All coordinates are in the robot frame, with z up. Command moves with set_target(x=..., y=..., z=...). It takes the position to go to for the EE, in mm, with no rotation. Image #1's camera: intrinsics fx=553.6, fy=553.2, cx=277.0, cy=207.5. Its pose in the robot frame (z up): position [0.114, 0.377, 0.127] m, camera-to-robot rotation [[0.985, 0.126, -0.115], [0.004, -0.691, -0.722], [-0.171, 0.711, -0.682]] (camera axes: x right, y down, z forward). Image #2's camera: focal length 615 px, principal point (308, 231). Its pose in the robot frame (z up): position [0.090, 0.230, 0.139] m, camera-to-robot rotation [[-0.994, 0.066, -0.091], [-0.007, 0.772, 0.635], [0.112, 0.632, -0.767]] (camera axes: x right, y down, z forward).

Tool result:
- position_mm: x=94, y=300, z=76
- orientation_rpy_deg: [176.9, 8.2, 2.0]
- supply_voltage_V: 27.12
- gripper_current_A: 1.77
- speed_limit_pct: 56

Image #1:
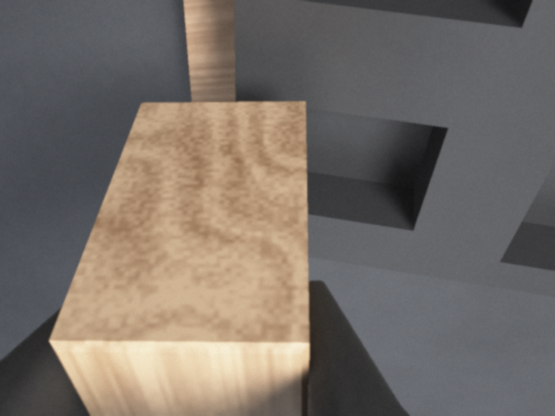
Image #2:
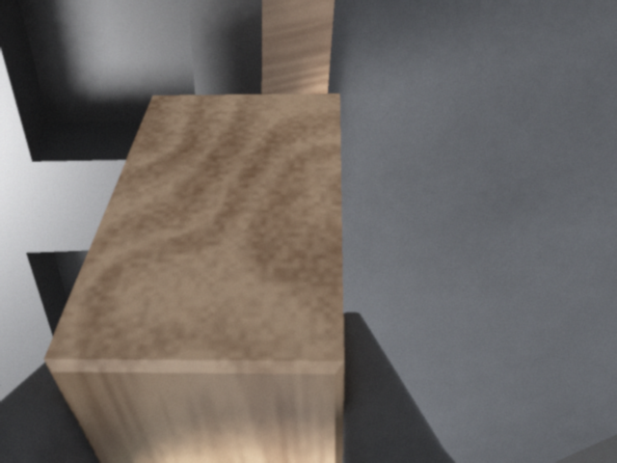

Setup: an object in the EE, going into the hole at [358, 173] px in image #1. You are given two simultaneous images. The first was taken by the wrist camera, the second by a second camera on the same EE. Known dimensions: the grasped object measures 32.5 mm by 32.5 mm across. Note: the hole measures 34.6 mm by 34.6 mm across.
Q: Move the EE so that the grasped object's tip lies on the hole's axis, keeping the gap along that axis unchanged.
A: set_target(x=122, y=289, z=76)
